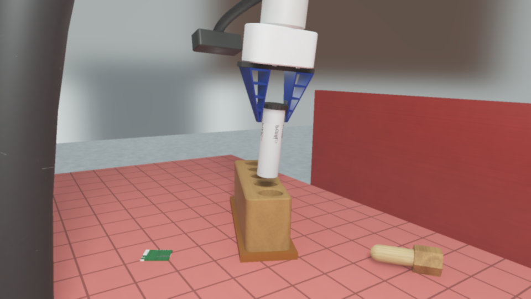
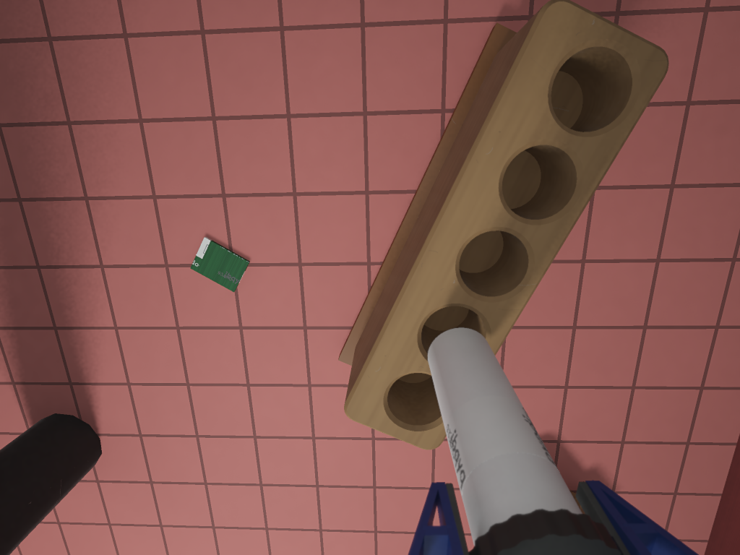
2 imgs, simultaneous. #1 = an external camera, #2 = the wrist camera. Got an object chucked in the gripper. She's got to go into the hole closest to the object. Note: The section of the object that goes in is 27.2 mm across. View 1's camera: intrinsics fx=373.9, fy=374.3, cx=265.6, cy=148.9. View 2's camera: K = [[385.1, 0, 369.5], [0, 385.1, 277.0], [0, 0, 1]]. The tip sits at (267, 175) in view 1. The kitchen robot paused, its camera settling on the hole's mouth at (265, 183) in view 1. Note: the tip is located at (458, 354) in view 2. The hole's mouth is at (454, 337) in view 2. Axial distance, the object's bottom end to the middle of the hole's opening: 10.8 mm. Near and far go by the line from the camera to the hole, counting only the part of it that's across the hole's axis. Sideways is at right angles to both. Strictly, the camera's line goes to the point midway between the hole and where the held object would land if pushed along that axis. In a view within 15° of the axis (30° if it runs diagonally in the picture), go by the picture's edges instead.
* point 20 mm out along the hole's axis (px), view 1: (266, 168)
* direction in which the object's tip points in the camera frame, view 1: [-0.10, 0.97, 0.23]
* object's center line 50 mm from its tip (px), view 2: (491, 438)
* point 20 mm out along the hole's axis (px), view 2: (461, 358)
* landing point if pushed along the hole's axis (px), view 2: (454, 343)
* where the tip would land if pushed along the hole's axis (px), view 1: (267, 183)

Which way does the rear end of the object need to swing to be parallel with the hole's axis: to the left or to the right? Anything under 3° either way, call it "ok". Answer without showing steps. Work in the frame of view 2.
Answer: ok

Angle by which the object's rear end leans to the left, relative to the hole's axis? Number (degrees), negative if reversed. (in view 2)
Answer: -1

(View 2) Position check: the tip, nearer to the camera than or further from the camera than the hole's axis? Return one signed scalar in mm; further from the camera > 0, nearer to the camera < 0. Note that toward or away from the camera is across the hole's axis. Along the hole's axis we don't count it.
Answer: +2.6

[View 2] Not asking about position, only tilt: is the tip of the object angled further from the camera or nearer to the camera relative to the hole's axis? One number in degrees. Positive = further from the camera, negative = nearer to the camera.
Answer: -5

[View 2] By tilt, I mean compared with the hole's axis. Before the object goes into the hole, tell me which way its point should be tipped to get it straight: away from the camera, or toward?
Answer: Away

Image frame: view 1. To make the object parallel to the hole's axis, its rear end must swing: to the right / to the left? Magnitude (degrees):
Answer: left, 5°

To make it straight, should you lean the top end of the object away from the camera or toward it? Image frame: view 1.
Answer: away

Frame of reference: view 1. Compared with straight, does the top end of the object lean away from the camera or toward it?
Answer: toward
